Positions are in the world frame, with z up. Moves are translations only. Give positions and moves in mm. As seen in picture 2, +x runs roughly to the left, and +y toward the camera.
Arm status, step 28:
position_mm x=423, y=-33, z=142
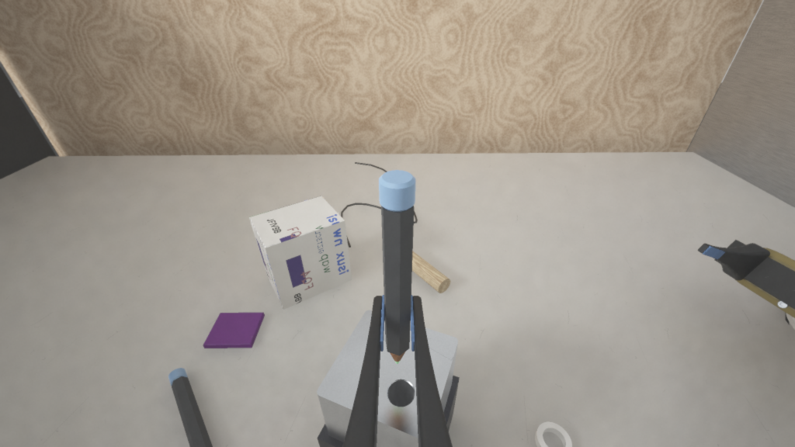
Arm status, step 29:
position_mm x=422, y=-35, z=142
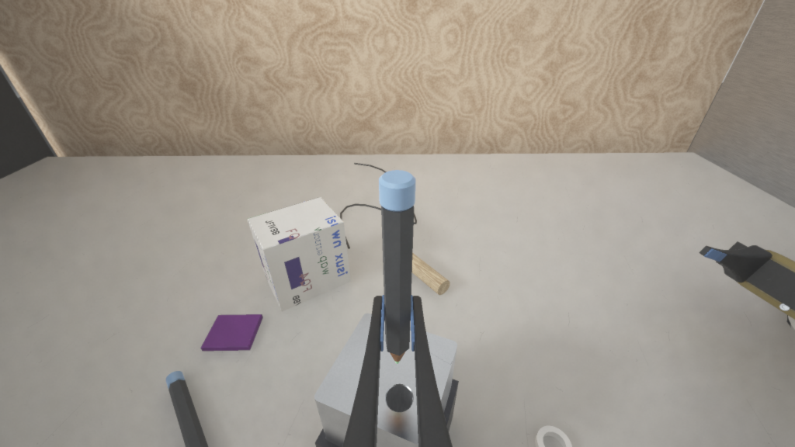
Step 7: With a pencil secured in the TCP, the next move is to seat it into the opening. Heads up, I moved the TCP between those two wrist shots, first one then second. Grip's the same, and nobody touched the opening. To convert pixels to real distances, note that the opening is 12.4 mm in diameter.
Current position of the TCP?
x=422, y=-35, z=142

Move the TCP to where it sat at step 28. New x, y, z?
x=423, y=-33, z=142

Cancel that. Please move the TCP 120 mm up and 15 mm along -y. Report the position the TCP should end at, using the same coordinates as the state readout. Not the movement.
x=422, y=-50, z=262
